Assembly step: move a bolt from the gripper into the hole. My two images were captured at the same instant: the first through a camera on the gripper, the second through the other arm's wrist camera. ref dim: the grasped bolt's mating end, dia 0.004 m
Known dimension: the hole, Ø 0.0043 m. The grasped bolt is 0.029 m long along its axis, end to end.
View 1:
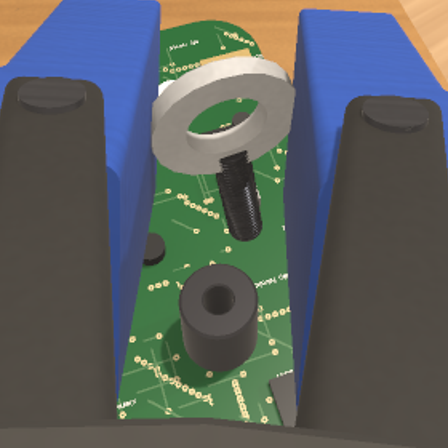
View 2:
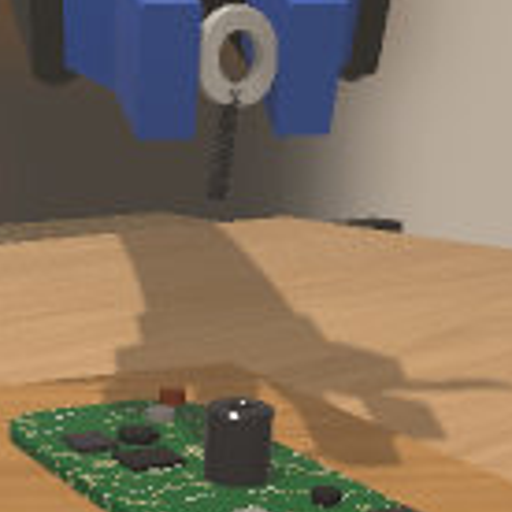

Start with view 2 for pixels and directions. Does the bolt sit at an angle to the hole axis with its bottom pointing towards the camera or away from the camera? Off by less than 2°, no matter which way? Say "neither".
neither
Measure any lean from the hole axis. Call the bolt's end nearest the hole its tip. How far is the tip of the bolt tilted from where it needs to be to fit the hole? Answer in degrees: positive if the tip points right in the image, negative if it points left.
-5°
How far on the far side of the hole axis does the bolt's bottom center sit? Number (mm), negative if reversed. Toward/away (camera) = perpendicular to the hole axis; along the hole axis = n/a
5.1
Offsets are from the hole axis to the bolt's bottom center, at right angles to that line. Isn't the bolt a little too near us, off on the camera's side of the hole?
No
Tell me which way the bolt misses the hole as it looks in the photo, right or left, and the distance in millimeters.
Left, 5.4 millimeters
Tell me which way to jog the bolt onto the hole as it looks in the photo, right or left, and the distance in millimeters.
Right, 5.4 millimeters
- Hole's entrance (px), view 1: (218, 299)
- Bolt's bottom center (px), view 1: (245, 226)
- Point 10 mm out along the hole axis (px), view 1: (216, 267)
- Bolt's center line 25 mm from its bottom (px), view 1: (218, 95)
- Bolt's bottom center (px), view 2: (217, 198)
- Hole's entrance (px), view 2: (240, 406)
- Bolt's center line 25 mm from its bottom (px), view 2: (239, 32)
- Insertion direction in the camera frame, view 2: [-0.04, 0.93, 0.37]
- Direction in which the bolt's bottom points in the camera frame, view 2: [-0.13, 0.93, 0.35]
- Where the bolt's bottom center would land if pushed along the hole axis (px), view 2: (209, 396)
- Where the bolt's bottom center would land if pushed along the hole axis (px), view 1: (246, 342)
